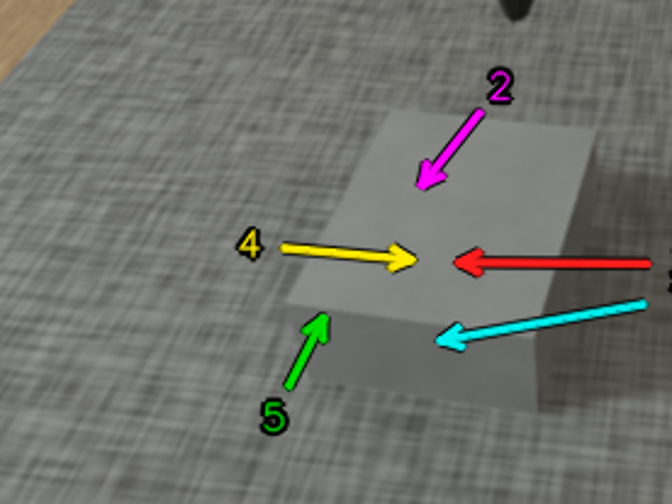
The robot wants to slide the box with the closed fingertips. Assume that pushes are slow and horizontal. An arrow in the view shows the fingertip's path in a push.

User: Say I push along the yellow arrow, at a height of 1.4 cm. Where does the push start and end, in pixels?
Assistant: From (284, 248) to (411, 259)

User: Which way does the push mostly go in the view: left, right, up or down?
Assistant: right

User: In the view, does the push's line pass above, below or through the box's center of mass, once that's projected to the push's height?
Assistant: Through it

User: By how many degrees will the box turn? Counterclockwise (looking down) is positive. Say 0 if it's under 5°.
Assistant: 0
